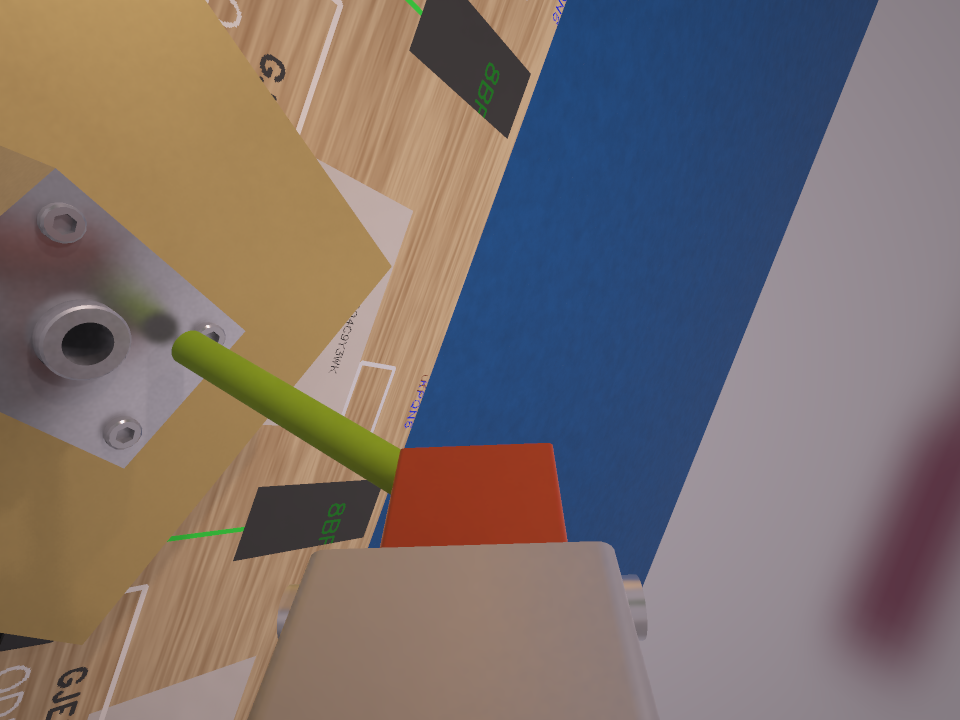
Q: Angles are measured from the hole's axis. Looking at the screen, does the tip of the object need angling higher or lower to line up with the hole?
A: Lower
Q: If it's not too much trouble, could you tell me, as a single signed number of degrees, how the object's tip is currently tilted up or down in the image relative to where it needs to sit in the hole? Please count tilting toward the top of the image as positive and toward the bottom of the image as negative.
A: +10.5°
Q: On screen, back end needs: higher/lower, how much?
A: Higher, 10.5°
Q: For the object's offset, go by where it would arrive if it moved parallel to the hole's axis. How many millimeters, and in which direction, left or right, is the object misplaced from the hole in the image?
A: 14 mm, right
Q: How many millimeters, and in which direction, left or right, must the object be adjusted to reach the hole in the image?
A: 14 mm, left
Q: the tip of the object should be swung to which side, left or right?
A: right
